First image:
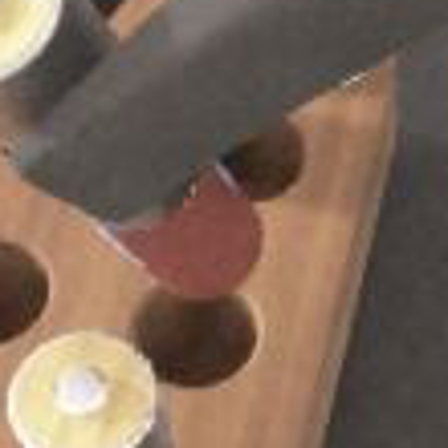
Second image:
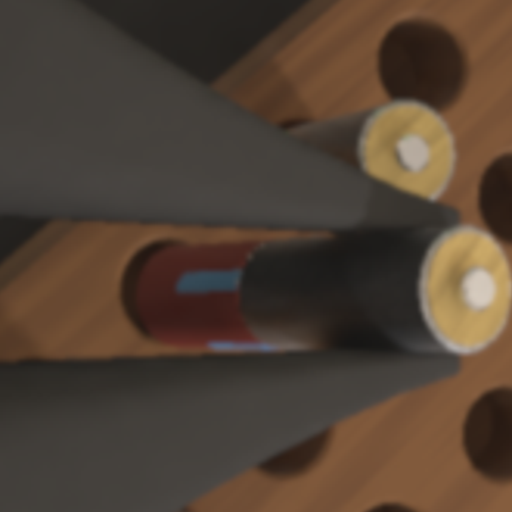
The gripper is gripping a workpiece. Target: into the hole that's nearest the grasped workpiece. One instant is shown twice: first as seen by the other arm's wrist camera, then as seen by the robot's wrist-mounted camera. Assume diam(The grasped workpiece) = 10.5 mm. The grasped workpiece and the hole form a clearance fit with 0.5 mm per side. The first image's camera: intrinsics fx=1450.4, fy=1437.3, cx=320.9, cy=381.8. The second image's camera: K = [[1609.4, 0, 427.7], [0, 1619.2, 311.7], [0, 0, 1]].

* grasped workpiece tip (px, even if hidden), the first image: (206, 243)
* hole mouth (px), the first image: (196, 330)
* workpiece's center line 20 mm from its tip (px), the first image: (123, 157)
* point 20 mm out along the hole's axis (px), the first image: (173, 220)
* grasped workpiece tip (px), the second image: (178, 296)
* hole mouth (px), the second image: (171, 289)
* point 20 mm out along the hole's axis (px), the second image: (228, 290)
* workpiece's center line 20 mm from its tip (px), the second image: (295, 293)
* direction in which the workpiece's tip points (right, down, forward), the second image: [-0.67, 0.01, 0.74]
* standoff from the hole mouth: 12 mm
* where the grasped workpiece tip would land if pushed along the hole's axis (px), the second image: (146, 295)
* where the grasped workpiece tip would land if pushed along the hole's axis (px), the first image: (217, 308)

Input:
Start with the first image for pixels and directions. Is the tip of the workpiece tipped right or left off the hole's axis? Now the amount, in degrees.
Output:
right, 14°

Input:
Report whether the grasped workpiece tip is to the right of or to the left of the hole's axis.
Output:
right

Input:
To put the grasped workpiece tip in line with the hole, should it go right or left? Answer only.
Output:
left

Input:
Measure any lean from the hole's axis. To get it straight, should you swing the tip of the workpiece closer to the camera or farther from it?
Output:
closer

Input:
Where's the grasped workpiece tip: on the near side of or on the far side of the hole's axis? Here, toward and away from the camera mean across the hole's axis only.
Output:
far side

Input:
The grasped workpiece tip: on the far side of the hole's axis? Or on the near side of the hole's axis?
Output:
far side
